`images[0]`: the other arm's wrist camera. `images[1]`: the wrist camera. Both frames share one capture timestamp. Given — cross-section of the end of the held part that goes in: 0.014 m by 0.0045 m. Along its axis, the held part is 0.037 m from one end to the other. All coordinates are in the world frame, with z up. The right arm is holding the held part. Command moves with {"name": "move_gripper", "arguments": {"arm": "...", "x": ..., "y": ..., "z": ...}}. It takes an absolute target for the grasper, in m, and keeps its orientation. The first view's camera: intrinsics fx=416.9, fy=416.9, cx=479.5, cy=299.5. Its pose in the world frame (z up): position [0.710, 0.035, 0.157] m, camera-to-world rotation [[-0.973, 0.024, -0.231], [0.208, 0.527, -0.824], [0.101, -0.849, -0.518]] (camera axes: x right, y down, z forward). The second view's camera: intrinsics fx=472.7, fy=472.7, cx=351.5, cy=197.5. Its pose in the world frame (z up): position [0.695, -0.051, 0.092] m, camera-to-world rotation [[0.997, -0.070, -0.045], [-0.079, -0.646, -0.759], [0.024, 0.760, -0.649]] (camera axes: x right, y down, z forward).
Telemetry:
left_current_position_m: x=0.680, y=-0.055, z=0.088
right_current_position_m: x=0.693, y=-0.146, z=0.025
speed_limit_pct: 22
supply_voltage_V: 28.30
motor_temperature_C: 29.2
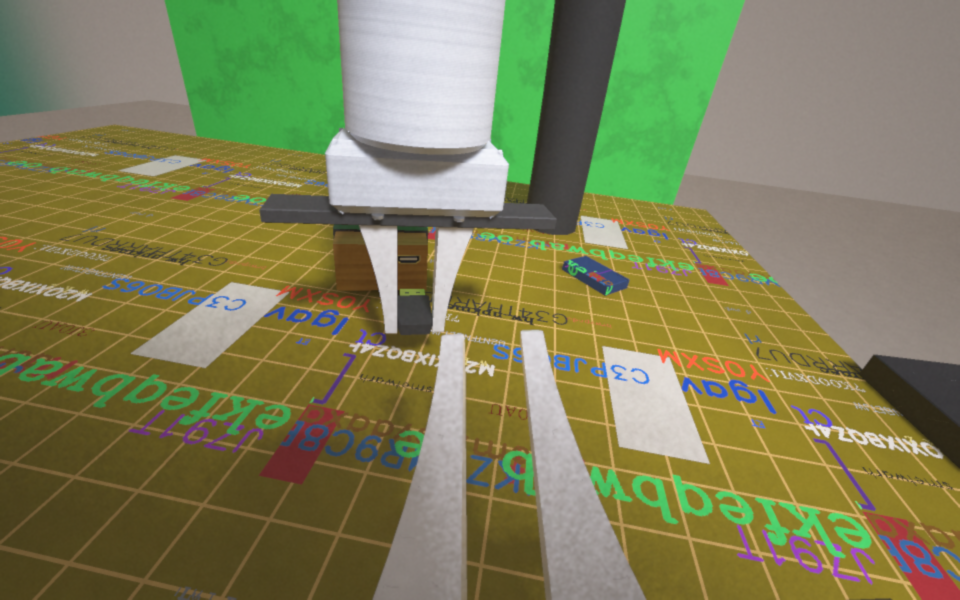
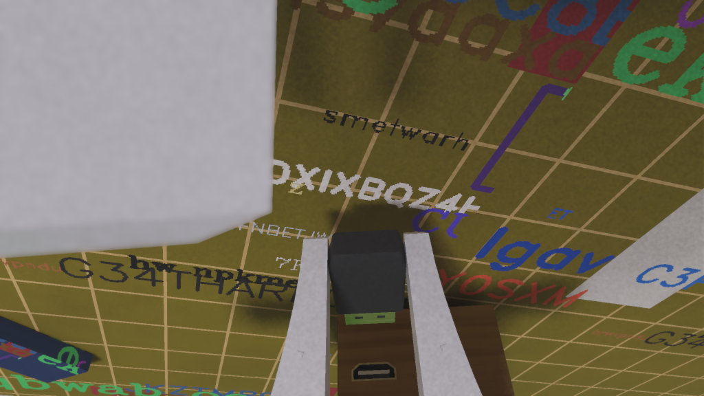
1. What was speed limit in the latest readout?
22%
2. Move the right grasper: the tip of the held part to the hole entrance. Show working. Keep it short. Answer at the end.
Now at x=0.693, y=-0.146, z=0.025
Move by x=-0.001, y=-0.043, z=0.000
x: 0.693 - 0.001 = 0.692
y: -0.146 - 0.043 = -0.189
z: 0.025 + 0.000 = 0.025
So: {"name": "move_gripper", "arguments": {"arm": "right", "x": 0.692, "y": -0.189, "z": 0.025}}
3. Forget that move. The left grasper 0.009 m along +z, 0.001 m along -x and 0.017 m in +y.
{"name": "move_gripper", "arguments": {"arm": "left", "x": 0.679, "y": -0.038, "z": 0.097}}
